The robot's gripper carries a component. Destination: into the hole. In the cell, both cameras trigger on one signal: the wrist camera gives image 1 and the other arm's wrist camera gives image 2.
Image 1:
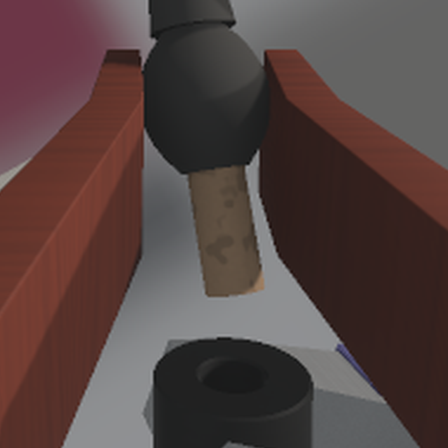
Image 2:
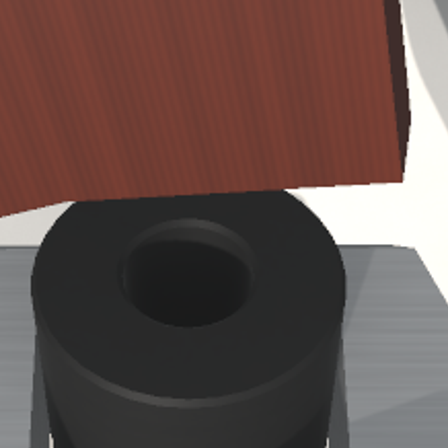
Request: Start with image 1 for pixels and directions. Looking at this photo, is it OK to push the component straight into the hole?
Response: No. Tilt the component's tail end 10 degrees right and 18 degrees toward the camera, pivoting on its tip. Shift the component 3.0 mm away from the camera. Then slide it straight in.
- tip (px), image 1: x=235, y=292
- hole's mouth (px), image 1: x=232, y=374
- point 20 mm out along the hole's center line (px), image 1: x=234, y=236
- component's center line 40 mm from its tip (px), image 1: x=189, y=9
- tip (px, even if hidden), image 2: x=141, y=127
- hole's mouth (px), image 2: x=188, y=271
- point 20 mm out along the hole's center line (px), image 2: x=186, y=54
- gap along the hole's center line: 13.3 mm
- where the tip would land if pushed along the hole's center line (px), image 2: x=147, y=263
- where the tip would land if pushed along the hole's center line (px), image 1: x=234, y=385
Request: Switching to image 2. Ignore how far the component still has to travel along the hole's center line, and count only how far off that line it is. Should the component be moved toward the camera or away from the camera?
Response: toward the camera
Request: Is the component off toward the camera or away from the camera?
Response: away from the camera
